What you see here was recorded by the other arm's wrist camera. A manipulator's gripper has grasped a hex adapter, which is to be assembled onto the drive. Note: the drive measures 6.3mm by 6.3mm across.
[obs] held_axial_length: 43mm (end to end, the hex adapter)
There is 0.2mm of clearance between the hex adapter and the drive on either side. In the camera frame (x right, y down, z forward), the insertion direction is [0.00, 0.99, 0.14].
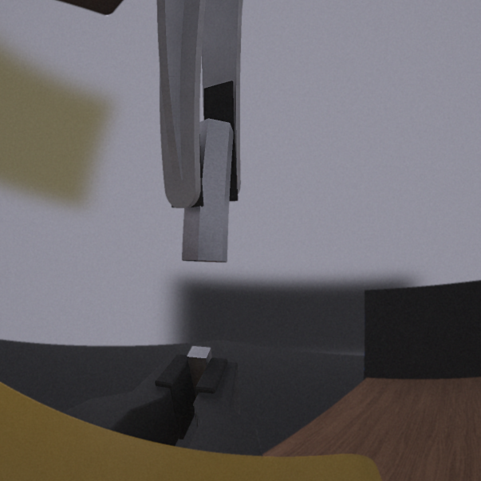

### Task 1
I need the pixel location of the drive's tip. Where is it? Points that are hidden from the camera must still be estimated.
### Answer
[199, 352]
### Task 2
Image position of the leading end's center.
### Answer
[204, 261]
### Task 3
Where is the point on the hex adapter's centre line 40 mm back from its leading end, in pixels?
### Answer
[212, 137]
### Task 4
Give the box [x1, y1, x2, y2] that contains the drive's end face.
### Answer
[186, 345, 210, 358]
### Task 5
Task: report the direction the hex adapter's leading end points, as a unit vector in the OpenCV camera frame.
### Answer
[-0.01, 0.99, -0.15]
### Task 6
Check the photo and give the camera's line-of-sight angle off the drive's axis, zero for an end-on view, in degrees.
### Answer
56.8 deg
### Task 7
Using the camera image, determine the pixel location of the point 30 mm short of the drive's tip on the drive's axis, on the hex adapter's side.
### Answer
[188, 261]
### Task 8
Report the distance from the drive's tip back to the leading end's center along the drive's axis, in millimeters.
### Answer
28.5 mm
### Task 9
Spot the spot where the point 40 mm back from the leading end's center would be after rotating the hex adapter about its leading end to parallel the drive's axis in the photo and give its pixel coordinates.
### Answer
[202, 125]
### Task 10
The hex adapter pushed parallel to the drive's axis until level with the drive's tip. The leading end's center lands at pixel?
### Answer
[212, 343]
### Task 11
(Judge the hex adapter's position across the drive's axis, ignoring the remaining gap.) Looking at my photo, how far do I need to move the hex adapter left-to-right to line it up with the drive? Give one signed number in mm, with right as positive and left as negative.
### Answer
-4.8 mm
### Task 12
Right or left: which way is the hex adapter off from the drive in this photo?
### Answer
It's off to the right.
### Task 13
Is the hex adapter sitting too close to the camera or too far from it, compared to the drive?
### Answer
Too far
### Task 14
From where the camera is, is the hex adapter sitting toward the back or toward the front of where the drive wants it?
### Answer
back
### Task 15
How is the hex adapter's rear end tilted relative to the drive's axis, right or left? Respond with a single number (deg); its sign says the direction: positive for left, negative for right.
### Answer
-5.6
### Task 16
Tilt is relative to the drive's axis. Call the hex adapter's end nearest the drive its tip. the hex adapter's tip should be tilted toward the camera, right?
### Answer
no
